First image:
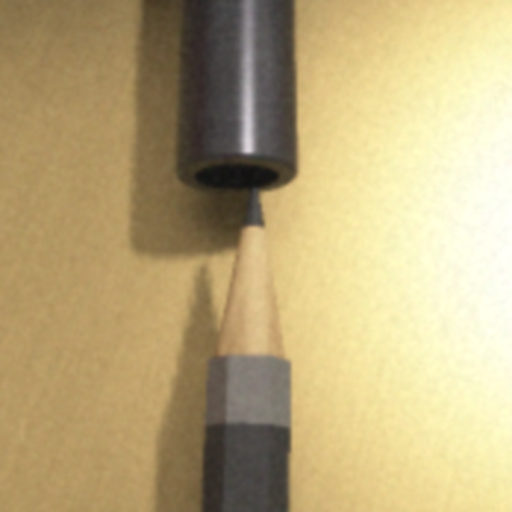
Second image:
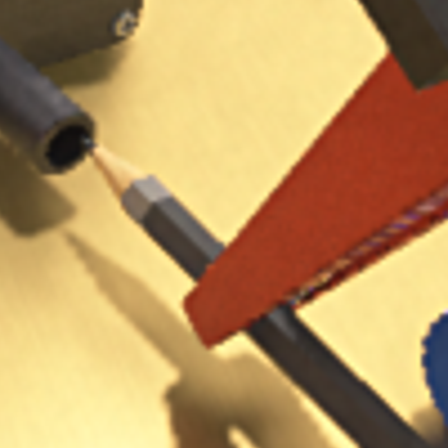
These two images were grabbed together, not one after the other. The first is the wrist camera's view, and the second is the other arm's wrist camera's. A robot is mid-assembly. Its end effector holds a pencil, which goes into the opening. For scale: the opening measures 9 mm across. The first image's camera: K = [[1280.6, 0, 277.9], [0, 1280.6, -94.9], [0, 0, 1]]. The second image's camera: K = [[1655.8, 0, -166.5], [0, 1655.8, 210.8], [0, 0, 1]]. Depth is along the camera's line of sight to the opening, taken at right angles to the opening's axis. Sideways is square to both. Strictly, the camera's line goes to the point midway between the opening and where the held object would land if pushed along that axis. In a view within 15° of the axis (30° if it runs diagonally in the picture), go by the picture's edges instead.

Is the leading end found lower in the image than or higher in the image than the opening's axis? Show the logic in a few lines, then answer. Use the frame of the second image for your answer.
Leading end at (83, 139), opening at (67, 145)
Gap along the axis ≈ 1.9 mm
Pushed straight in, it lands at (77, 133)
Its miss has a component of 15.0 px toward the top of the picture
Scale that way ≈ 5.8 px/mm
Offset = 15.0 / 5.8 = 2.6 mm
So: higher

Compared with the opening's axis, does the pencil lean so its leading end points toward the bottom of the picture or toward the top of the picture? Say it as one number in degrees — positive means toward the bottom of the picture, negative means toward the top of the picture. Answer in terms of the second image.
-3

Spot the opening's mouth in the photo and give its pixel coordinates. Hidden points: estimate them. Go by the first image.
(236, 176)

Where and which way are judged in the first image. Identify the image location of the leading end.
(254, 189)

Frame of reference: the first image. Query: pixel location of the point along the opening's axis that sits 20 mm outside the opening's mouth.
(235, 377)

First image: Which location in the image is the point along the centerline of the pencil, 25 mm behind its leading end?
(247, 452)

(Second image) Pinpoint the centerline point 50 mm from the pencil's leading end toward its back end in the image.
(264, 318)

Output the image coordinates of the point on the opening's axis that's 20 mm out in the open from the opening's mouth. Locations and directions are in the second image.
(136, 206)

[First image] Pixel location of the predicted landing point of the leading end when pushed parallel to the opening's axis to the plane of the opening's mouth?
(254, 171)

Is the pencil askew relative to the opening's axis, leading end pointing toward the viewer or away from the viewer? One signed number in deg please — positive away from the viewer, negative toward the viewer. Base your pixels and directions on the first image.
-2
